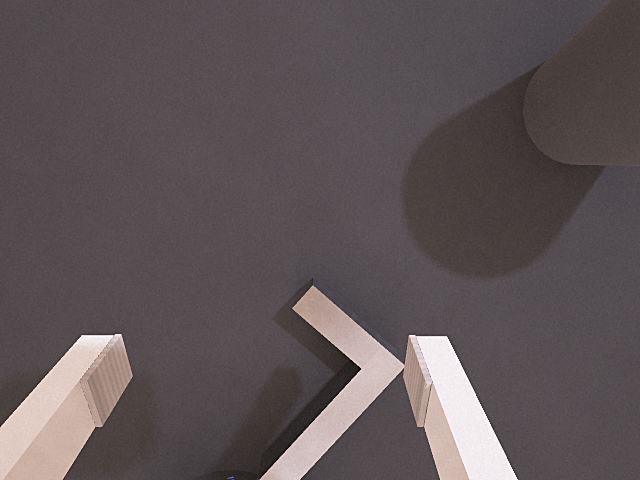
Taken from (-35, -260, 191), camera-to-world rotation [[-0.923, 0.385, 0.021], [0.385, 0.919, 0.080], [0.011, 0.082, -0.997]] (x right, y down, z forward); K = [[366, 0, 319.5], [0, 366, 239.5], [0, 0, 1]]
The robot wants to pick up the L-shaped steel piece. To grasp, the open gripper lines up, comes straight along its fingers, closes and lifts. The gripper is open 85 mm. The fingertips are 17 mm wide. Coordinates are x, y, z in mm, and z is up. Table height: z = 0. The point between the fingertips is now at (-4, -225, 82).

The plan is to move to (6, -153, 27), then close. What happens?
The fingers miss it, and close on air.
